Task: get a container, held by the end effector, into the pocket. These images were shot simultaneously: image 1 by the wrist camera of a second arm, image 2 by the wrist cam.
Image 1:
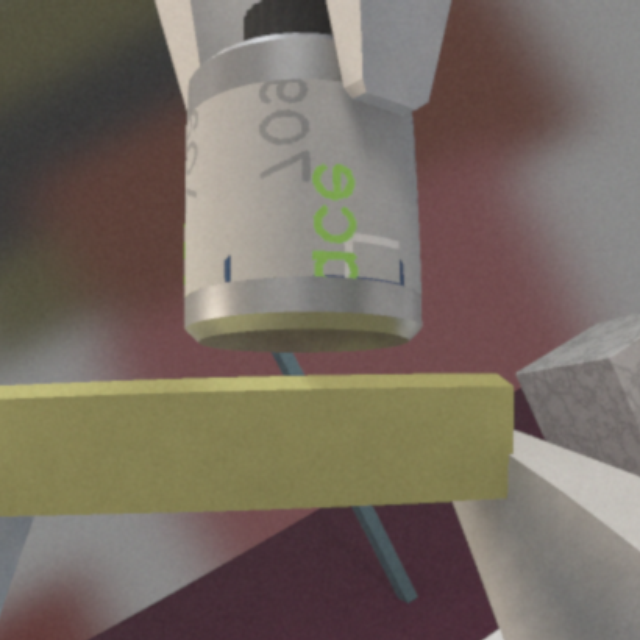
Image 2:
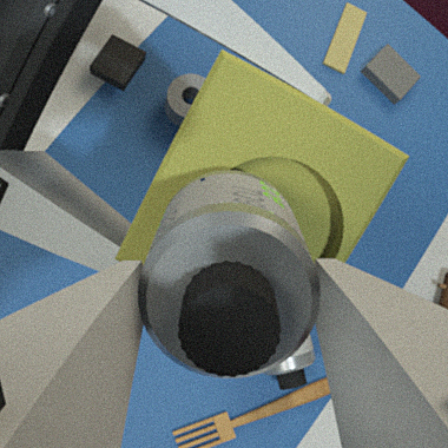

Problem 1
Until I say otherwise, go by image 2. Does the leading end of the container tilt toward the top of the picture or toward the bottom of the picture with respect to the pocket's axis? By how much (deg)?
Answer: up, 2.4 degrees
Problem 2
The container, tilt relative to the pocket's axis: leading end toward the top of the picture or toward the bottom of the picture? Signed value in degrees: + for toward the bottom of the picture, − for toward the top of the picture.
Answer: -2.4
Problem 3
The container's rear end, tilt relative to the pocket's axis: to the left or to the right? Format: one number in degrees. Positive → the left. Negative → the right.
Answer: -1.6
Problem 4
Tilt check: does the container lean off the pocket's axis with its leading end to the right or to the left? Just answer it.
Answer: left
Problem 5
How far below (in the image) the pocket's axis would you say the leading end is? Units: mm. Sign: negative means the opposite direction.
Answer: 0.5
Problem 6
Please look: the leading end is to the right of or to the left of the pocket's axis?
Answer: left
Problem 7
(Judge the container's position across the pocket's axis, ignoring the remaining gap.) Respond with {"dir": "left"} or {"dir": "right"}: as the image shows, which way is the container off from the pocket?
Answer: {"dir": "left"}
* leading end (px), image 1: (303, 342)
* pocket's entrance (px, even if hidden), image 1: (260, 380)
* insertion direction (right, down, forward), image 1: [0.03, 1.00, 0.08]
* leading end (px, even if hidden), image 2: (228, 235)
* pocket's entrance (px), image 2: (272, 228)
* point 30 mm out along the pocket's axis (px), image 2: (278, 262)
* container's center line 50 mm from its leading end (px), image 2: (229, 317)
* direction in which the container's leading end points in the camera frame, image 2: [-0.02, -0.38, 0.93]
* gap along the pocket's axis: 5.7 mm
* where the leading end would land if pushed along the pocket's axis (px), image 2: (228, 230)
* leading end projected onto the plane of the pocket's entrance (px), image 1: (304, 378)
